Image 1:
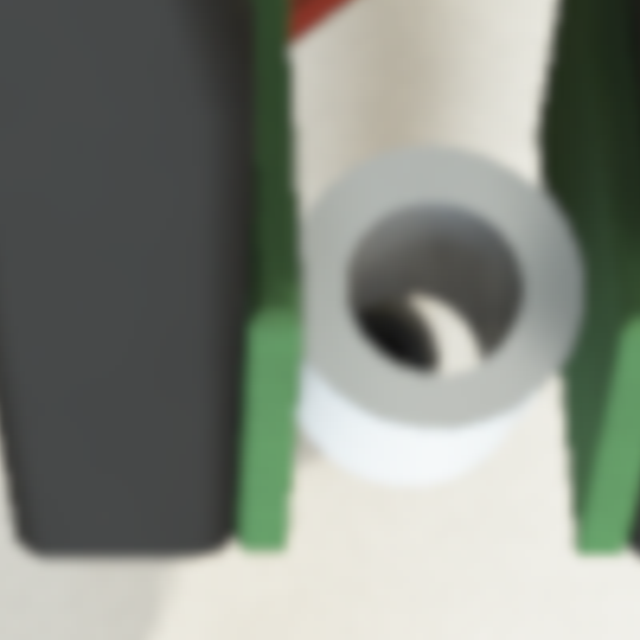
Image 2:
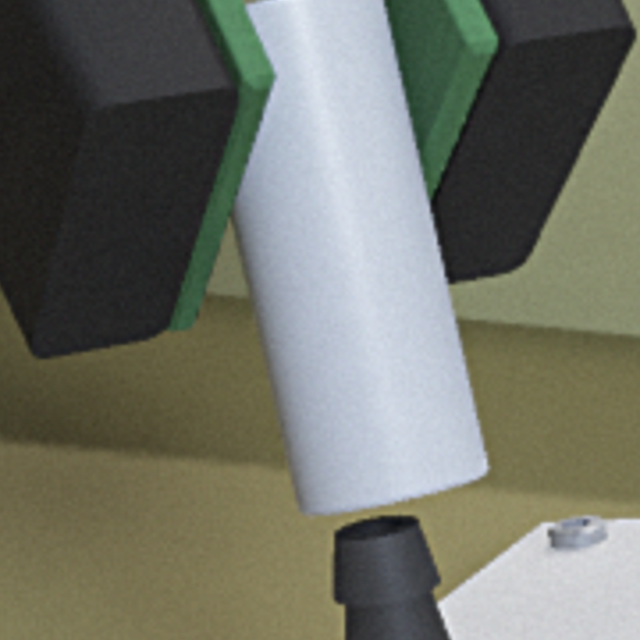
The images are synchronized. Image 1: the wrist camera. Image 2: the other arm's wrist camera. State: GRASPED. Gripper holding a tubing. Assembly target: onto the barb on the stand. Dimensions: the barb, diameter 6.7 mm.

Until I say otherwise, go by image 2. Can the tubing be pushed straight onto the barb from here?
Not yet. Tilt the tubing's tail end 3° right and 9° to the near side, pivoting on its leading end. Move the tubing 0.14 cm left and 0.05 cm to the near side. Then push it straight on.
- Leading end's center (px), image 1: x=406, y=366
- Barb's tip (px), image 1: x=374, y=362
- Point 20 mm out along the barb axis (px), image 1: x=378, y=386
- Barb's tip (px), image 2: x=375, y=527
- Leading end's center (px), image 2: x=394, y=494
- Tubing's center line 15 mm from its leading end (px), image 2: x=338, y=251
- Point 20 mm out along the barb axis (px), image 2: x=316, y=202
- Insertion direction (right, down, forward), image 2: [0.19, 0.95, 0.26]
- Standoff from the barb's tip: 0.17 cm
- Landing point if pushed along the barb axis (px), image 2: x=398, y=521
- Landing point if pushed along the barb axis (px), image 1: x=405, y=364
